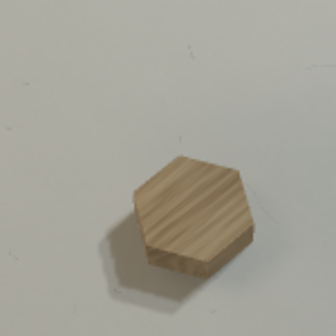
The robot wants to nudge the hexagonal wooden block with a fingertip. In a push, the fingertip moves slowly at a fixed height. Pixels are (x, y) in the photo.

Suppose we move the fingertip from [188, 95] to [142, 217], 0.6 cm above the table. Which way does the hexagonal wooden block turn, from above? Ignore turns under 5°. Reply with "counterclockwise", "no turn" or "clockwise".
counterclockwise
